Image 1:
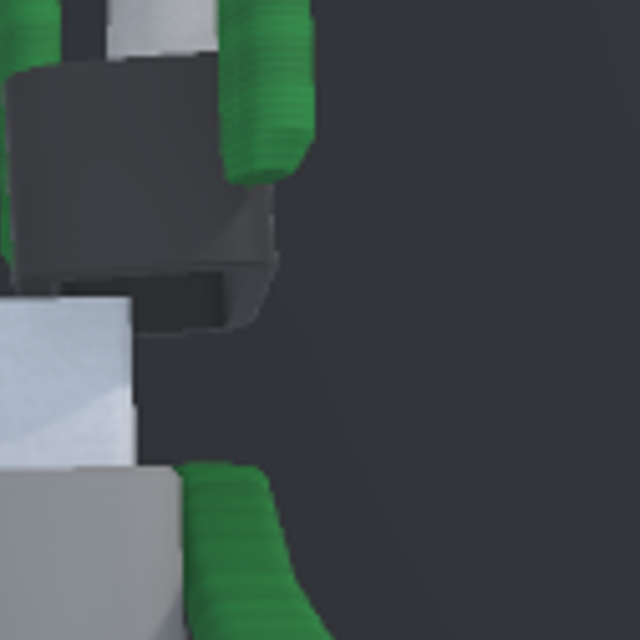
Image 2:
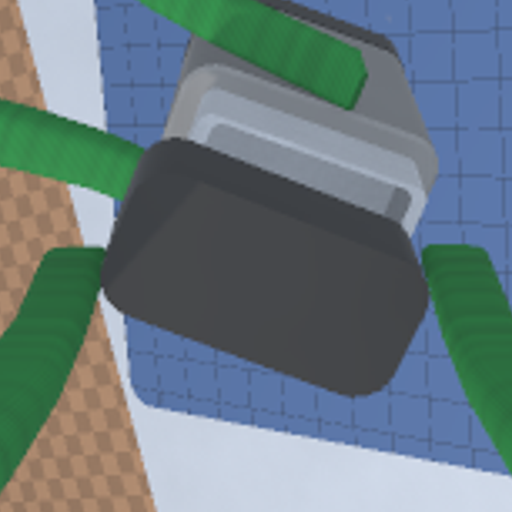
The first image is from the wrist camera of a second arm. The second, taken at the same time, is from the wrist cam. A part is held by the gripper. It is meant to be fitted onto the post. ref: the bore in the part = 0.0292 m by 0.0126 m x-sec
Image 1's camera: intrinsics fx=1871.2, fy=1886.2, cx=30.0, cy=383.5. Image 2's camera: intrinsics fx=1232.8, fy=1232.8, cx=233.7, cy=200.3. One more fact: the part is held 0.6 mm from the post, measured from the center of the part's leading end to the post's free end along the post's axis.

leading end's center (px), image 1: [145, 307]
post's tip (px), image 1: [48, 323]
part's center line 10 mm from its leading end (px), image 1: [136, 166]
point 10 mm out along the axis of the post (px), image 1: [44, 183]
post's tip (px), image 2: [300, 194]
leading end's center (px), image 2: [262, 243]
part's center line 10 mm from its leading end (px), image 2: [264, 276]
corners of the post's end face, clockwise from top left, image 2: [202, 110], [431, 192], [393, 275], [169, 196]
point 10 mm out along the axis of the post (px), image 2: [301, 227]
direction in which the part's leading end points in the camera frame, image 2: [0.00, -0.33, 0.94]
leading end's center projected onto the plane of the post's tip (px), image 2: [262, 241]
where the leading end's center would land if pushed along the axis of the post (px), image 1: [145, 317]

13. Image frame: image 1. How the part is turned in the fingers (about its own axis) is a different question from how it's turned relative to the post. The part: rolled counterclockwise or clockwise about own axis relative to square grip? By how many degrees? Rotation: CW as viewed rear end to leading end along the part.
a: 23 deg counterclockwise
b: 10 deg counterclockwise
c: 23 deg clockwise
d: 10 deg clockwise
c

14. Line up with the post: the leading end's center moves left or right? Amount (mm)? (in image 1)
left, 6.9 mm

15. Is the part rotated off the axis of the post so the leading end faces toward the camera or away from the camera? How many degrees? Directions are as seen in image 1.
toward, 1 deg

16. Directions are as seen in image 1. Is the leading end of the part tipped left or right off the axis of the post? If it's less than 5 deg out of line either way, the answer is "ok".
ok

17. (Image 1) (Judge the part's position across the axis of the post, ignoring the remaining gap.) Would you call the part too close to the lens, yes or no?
Yes

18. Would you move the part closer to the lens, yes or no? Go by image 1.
No

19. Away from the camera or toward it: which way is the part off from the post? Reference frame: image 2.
away
